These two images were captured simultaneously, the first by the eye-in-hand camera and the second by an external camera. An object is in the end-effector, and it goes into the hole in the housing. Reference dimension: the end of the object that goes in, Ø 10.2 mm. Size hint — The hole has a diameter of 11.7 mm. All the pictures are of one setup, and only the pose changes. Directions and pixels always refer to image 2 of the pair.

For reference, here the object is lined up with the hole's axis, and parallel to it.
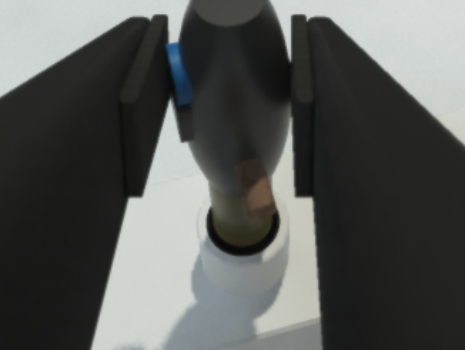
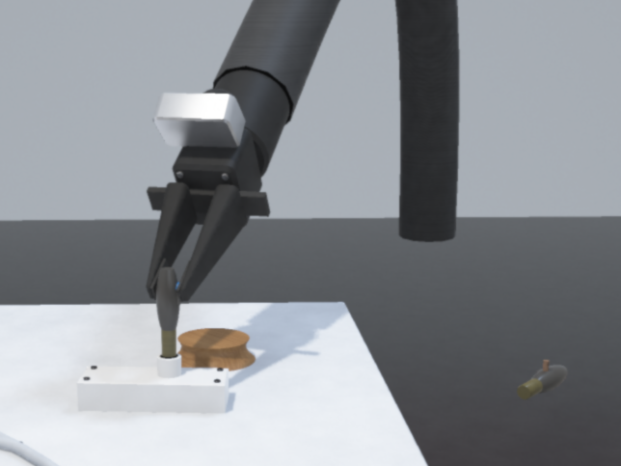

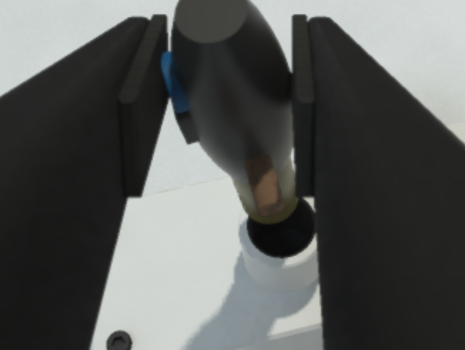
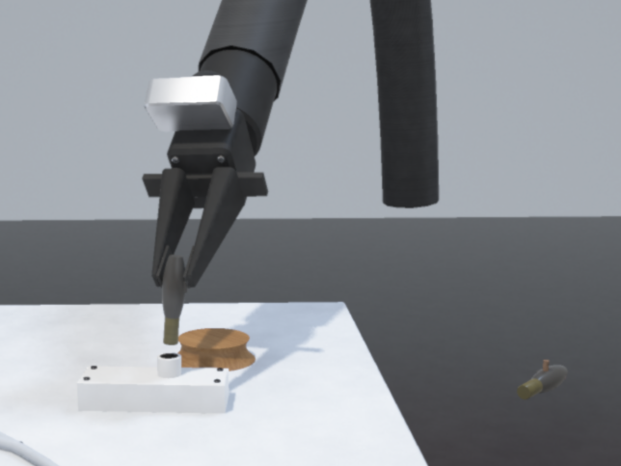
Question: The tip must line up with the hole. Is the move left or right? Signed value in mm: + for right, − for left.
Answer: -1

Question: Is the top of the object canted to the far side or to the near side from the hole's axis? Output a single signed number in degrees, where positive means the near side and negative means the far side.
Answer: -2
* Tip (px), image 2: (170, 343)
